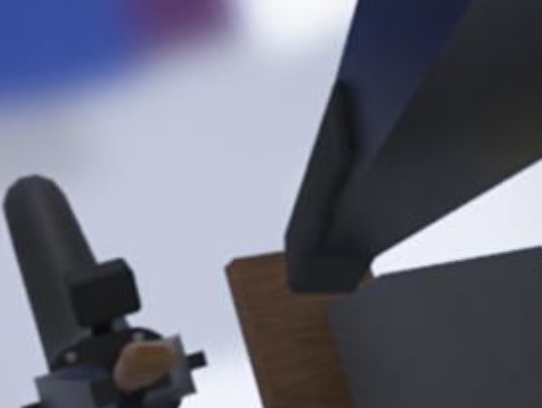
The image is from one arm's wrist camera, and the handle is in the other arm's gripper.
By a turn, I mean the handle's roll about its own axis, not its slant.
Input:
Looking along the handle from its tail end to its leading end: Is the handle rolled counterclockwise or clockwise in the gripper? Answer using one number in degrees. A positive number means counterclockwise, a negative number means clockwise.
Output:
16

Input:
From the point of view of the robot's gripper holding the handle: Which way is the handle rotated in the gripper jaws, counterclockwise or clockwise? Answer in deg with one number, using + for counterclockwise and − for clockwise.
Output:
16

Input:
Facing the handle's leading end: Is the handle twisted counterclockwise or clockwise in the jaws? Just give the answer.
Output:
Clockwise
